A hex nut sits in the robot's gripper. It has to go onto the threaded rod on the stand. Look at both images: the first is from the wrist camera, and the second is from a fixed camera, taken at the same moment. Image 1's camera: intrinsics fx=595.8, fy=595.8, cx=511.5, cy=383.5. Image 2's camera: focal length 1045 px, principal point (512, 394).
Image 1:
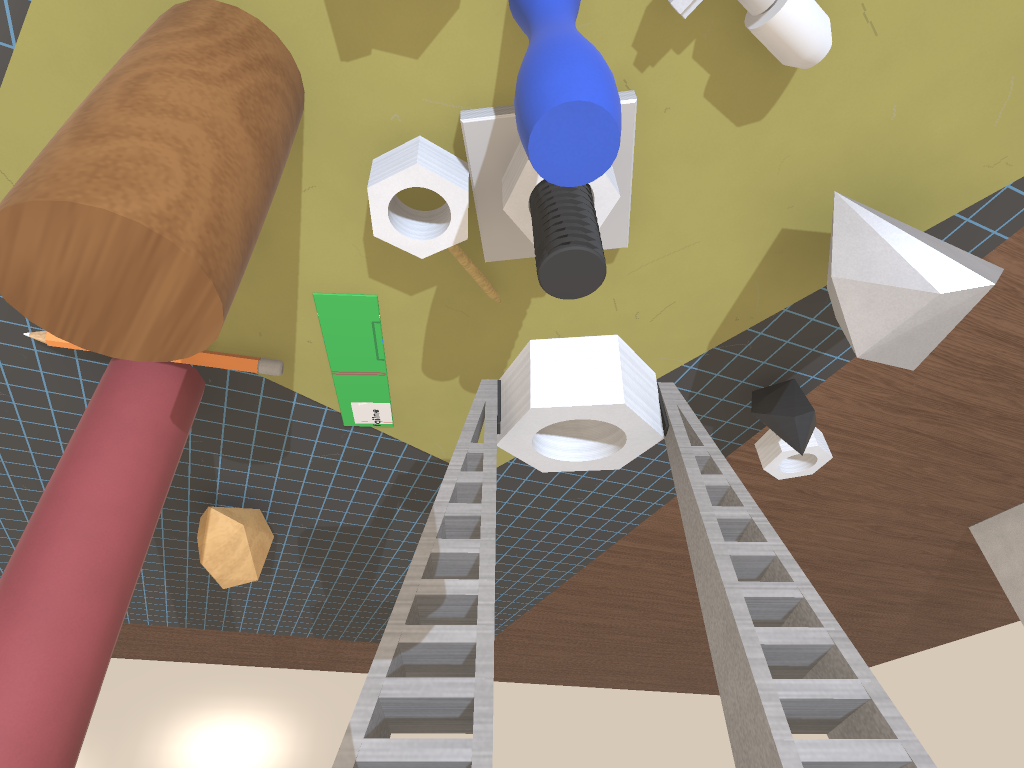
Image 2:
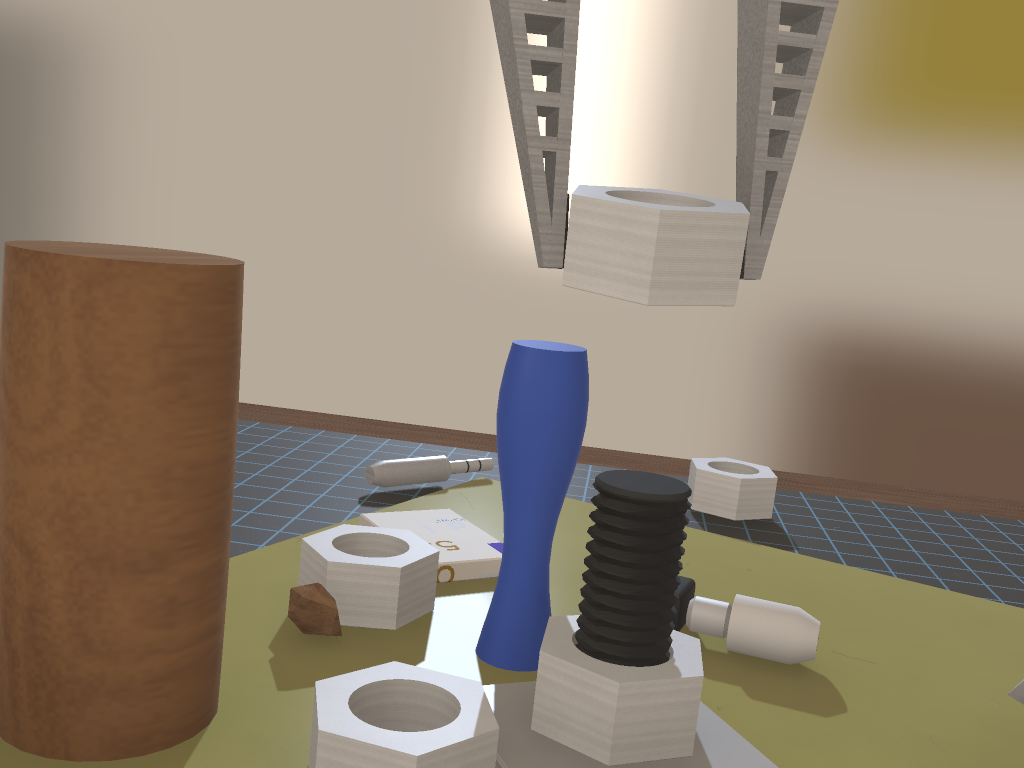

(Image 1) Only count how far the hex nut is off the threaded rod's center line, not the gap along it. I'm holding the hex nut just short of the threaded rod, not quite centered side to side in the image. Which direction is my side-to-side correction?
Rightward.
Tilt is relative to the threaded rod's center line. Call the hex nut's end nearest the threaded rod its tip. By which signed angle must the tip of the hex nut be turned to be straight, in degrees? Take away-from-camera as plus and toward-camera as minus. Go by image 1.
+7°
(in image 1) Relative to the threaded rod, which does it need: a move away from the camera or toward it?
away
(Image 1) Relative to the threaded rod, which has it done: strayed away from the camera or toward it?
toward
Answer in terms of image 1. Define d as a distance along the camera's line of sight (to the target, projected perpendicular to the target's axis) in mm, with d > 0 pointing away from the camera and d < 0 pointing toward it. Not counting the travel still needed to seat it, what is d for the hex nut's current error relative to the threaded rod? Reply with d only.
-3
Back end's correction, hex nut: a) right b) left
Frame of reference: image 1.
a
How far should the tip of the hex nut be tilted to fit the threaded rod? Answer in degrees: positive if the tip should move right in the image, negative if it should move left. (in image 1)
-4°
